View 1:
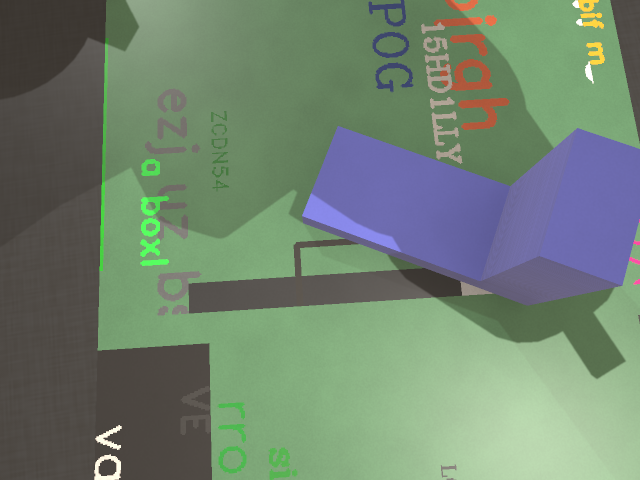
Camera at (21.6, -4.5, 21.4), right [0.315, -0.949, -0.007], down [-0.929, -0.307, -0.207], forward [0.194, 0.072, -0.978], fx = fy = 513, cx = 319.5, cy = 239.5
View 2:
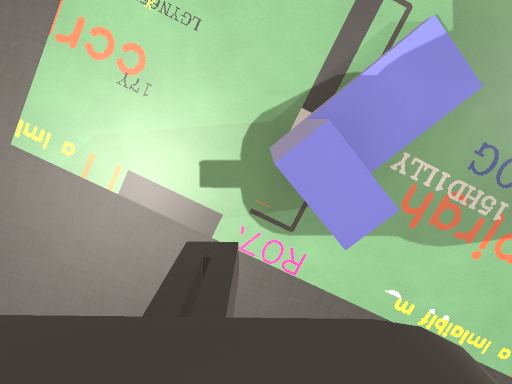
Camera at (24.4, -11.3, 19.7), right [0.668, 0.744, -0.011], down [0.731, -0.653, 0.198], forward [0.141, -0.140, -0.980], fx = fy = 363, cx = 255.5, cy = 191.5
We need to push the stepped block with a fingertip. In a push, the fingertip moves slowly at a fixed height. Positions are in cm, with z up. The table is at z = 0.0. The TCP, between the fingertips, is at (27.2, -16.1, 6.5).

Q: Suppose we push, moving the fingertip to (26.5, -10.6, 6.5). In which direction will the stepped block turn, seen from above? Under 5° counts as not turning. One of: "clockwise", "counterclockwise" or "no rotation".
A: clockwise
